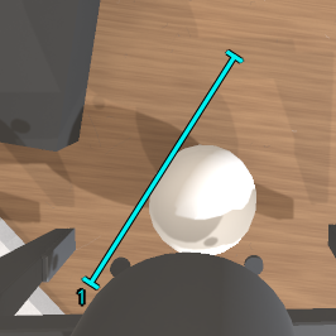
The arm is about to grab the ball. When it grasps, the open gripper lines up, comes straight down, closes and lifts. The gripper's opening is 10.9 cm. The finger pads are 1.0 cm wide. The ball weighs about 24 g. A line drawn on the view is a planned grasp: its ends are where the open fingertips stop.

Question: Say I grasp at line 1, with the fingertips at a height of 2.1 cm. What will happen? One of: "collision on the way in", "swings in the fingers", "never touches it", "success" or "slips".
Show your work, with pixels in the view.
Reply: Open fingertips: [90, 283] and [234, 56]
Way in: clear.
The fingers overlap it by 1.5 cm from their tips.
They meet a corner or a slope.
That's too steep for friction to hold.
Answer: slips
